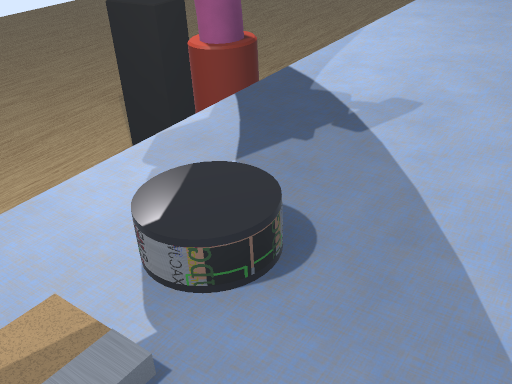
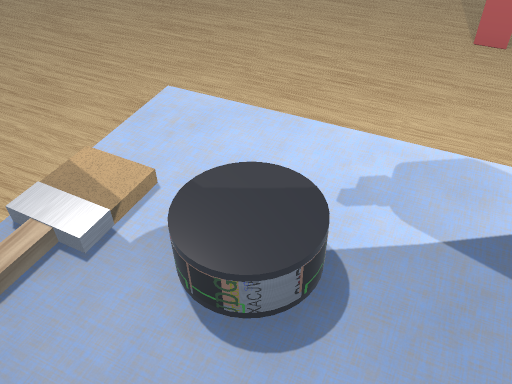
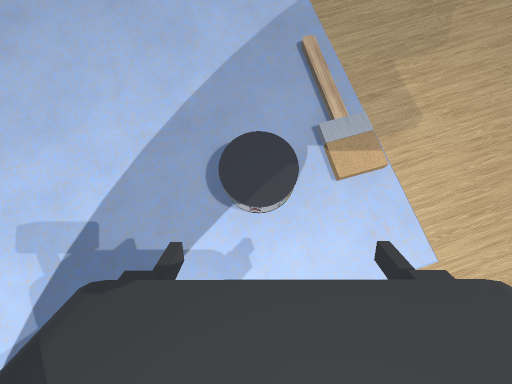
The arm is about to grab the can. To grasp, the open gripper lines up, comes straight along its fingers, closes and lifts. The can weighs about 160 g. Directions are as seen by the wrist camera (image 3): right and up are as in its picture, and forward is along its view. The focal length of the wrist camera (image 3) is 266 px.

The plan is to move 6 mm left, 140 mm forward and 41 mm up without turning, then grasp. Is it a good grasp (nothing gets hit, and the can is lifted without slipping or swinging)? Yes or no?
Yes

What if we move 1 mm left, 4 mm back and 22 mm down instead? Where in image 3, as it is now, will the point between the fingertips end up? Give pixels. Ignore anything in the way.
(277, 292)

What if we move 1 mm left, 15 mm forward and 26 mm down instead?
(275, 287)

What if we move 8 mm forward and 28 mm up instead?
(277, 200)

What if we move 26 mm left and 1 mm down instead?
(232, 251)

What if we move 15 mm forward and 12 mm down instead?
(276, 263)

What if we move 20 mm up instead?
(278, 215)

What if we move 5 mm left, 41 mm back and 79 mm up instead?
(275, 81)

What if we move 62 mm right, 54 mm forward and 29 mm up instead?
(352, 198)
